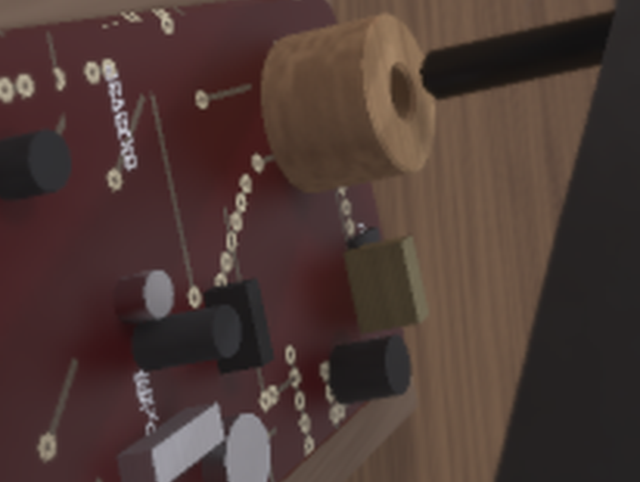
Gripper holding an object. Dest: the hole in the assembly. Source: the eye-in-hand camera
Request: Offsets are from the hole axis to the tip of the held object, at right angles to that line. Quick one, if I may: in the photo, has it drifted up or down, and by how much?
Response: Up, 1 mm
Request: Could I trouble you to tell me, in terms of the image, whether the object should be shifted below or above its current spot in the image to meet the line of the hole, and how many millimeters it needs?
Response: Below, 1 mm
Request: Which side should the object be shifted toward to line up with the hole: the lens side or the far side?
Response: the lens side
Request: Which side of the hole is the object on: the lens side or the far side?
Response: the far side
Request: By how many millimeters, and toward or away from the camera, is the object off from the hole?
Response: 2 mm away from the camera.
